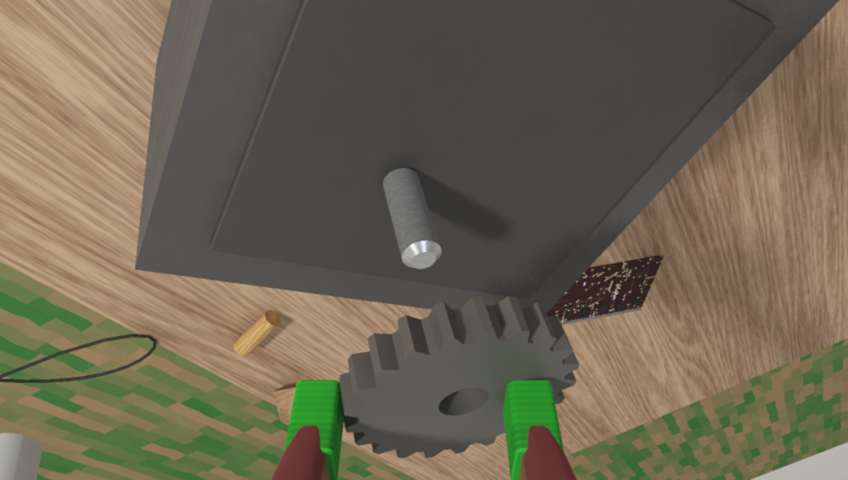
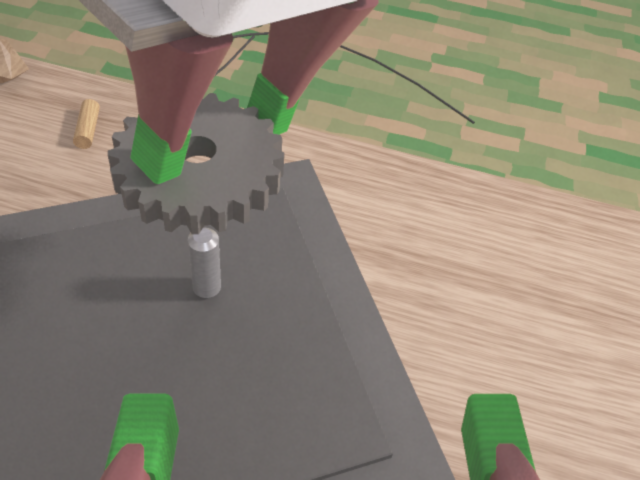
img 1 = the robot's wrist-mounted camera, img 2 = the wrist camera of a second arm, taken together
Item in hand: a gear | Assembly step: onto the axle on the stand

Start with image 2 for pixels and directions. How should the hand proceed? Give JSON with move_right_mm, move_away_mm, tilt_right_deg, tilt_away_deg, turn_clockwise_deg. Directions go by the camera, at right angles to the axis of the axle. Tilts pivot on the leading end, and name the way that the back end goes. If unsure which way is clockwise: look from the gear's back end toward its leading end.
{"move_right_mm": -0.3, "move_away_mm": 0.2, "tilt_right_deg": 0, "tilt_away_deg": 0, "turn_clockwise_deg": 0}
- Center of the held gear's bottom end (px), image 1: (454, 368)
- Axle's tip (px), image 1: (423, 260)
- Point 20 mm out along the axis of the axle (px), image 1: (441, 322)
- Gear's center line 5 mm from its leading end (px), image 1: (459, 387)
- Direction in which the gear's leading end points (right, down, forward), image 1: [-0.22, -0.72, 0.66]
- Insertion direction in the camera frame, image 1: [-0.22, -0.72, 0.65]
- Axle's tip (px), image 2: (202, 235)
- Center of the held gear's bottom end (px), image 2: (198, 169)
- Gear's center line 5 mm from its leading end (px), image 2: (198, 157)
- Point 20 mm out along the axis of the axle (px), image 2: (199, 196)
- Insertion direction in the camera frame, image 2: [-0.08, 0.62, 0.78]
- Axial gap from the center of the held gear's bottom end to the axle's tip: 33.0 mm
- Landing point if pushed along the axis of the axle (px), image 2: (203, 236)
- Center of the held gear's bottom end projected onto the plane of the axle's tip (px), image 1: (422, 259)
